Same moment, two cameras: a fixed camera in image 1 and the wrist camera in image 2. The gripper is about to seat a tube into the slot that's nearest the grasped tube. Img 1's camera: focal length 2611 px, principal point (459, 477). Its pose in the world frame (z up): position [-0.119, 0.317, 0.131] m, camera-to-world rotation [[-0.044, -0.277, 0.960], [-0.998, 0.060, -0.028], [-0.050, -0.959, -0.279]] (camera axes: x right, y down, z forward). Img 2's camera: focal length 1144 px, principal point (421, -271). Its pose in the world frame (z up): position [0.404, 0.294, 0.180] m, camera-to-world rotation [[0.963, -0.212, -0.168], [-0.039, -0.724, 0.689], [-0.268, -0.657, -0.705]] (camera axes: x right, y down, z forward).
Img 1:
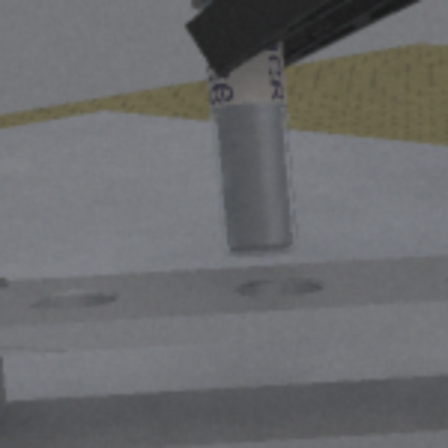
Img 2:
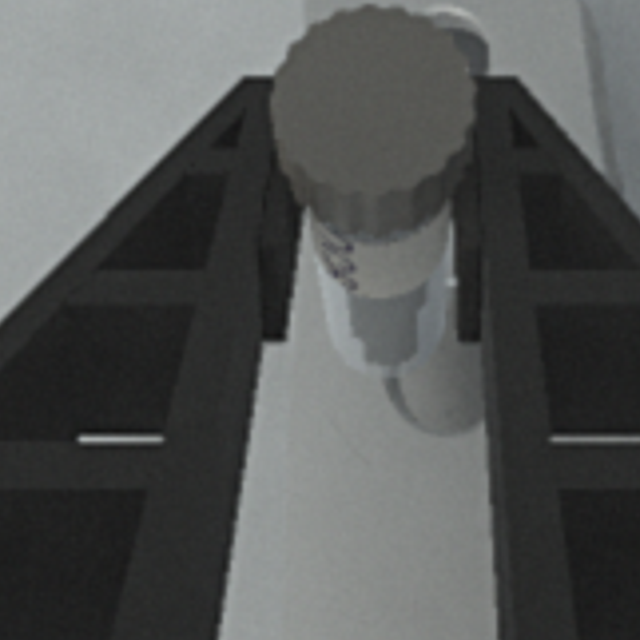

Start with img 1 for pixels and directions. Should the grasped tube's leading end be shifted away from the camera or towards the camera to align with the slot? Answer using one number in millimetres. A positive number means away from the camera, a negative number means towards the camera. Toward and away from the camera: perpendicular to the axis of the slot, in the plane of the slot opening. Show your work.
Img 1: tip at (261, 253), slot at (280, 287)
Img 2: tip at (386, 315), slot at (450, 354)
Let g be the gap along the axis, d the offset away from img 1's camera, and s the offset to the right in img 1
s ≈ -3.2 mm
In img 1 it looks 6.5 mm out along the axis: 0.98 g + 0.2 d = 6.5
In img 2 it looks -2.3 mm across the axis (right is positive): 0.77 d - 0.63 s = -2.3
Solving: g = 7.8 mm, d = -5.6 mm
Answer: 5.6
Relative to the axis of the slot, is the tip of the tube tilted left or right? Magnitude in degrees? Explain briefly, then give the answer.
Tip at (261, 253)
30 mm back along its center line: (247, 92)
If it were straight, that would be at (249, 92)
The difference has a component of 2.4 px left
At about 5.42 px/mm, that's 2.4 / 5.42 = 0.4 mm
Its back end leans asin(0.4 / 30) = 1° that way, so its tip points right
Answer: 1° right
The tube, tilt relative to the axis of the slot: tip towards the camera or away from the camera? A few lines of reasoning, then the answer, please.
If it were straight, the tube would be seen about 79° from end-on
It's seen about 95° from end-on
Its back end leans 95 - 79 = 16° away from the camera, so its tip points towards the camera
Answer: towards
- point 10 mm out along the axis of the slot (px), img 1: (277, 235)
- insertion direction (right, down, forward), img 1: [0.05, 0.96, 0.28]
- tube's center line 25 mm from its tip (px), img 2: (381, 232)
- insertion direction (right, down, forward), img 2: [0.27, 0.66, 0.70]
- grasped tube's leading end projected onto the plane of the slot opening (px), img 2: (404, 333)
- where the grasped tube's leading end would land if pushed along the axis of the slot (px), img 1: (264, 294)
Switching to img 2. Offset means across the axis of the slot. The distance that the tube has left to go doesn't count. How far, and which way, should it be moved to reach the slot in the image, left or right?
5.8 mm right
